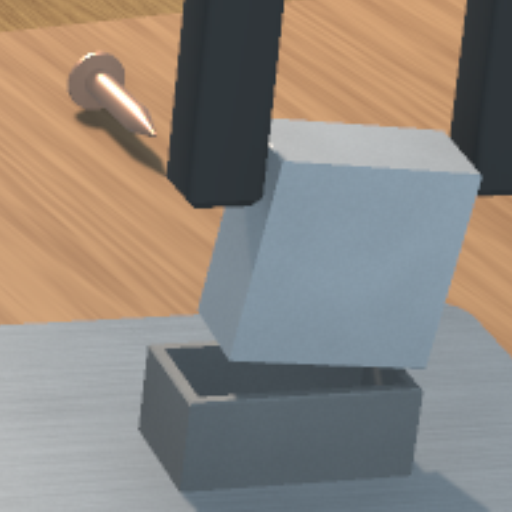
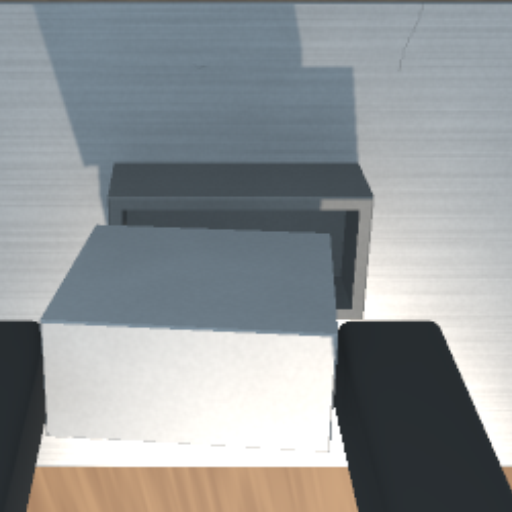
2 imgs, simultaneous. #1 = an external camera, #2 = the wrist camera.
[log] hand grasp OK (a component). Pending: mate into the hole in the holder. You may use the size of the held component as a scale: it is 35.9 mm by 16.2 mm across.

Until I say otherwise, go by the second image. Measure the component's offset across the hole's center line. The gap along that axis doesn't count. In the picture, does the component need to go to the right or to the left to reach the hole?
It needs to go to the right.
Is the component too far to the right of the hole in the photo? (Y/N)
N
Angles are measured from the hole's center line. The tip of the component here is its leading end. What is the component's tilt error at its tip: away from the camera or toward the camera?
The tip is off by 5° away from the camera.
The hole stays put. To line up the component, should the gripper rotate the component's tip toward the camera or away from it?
Rotate the tip 5° toward the camera.
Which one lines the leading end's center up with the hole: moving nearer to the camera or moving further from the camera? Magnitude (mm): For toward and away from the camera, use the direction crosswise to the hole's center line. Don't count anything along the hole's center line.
nearer, 0.6 mm
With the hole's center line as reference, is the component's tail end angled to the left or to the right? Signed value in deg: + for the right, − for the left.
-6
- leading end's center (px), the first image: (310, 341)
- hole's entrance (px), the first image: (285, 366)
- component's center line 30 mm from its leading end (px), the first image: (355, 183)
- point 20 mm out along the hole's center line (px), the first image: (299, 257)
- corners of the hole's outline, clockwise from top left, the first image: (164, 348), (367, 336), (406, 383), (198, 397)
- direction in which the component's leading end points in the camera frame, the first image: [-0.22, 0.92, 0.33]
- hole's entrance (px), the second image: (239, 261)
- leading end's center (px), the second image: (211, 277)
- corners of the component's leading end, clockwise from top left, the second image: (96, 224), (329, 232), (323, 330), (99, 319)
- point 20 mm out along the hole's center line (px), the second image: (246, 320)
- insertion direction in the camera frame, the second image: [0.00, -0.44, 0.90]
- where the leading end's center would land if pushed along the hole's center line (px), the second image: (210, 267)
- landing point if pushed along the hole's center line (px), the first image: (308, 361)
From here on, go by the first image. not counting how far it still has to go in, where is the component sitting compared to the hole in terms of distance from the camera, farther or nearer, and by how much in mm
farther, 2.9 mm
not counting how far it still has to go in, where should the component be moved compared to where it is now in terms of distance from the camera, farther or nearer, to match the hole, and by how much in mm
nearer, 2.9 mm
